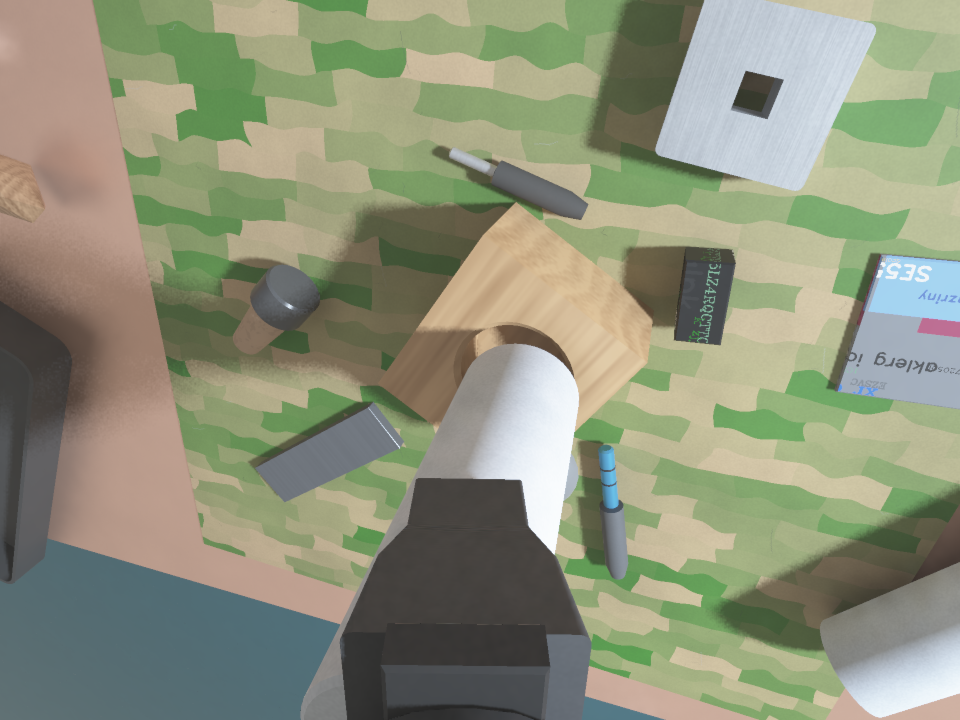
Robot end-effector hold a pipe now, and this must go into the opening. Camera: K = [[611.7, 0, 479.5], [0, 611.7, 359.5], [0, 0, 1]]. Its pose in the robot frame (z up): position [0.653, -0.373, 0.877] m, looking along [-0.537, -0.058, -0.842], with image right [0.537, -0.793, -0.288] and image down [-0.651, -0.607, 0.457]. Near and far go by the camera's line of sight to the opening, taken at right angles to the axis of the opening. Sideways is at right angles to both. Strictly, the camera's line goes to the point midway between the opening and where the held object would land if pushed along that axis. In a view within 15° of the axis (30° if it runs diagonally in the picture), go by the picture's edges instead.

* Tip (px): (519, 396)
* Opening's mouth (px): (512, 378)
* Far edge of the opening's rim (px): (493, 419)
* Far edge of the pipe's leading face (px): (499, 438)
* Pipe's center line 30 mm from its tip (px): (501, 452)
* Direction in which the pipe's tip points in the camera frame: [0.22, -0.47, 0.85]
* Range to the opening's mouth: 20.6 cm
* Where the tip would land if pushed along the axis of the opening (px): (526, 380)
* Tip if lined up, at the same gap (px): (504, 394)
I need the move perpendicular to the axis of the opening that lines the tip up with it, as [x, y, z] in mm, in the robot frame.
[-2.9, 4.0, 0.0]
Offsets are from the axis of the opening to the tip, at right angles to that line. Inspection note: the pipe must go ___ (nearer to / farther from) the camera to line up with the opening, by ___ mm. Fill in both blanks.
Farther from, 1.8 mm
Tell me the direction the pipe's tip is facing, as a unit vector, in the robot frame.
[-0.03, 0.06, -1.00]
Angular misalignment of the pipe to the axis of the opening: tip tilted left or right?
Left
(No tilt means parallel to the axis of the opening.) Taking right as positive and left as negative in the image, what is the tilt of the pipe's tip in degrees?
-4°
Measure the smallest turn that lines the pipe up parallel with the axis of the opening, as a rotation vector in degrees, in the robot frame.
[-3, -2, 0]
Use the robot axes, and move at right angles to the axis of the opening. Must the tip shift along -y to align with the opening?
No
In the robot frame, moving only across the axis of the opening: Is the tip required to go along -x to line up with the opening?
Yes
